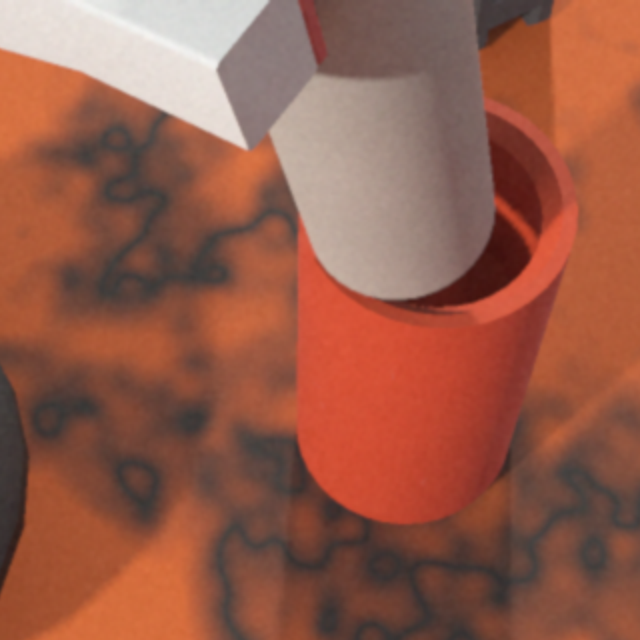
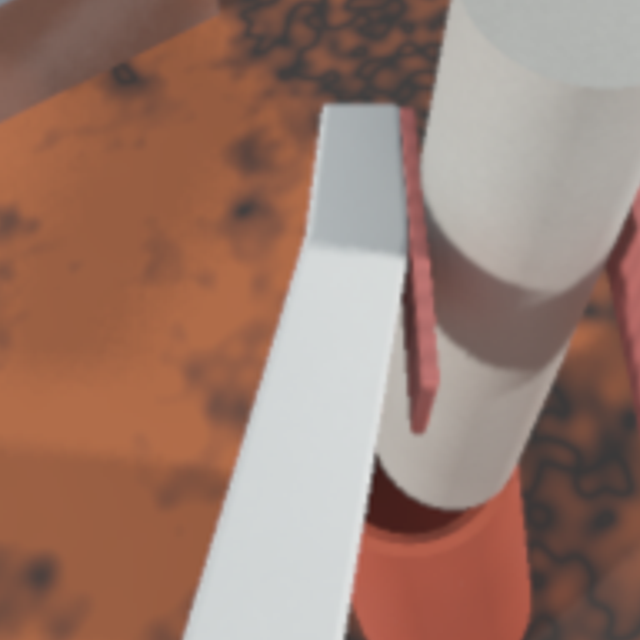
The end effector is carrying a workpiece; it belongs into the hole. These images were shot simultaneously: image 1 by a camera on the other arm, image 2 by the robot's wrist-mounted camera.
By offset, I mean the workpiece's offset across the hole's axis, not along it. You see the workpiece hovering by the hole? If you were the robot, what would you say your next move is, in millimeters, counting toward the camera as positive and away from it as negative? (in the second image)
-1.9 mm
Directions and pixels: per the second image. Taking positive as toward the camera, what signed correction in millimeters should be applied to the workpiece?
-1.9 mm
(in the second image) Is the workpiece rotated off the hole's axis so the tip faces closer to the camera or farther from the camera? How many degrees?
5° farther
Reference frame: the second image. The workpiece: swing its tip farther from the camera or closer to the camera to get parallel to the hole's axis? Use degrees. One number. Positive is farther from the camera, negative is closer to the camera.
-5
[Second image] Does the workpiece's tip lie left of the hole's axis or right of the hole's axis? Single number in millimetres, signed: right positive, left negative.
5.9
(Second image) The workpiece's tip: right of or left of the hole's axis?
Right
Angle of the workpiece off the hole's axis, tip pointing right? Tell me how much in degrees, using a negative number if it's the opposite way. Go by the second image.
-11
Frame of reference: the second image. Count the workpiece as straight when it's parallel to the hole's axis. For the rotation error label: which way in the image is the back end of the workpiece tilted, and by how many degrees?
Right, 11°
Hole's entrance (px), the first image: [438, 204]
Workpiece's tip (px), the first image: [400, 211]
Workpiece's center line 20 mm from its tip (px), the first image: [378, 122]
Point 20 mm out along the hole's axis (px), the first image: [455, 96]
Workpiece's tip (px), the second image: [445, 432]
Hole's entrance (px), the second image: [405, 442]
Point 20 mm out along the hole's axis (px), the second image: [389, 377]
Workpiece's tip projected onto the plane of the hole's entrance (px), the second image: [448, 447]
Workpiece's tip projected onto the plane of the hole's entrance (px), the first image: [397, 236]
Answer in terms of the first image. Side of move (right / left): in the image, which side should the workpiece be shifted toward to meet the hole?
Right
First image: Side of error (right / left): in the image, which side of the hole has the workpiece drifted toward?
Left
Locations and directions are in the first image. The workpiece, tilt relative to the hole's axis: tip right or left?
Right
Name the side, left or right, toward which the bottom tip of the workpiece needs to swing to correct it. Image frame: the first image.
left
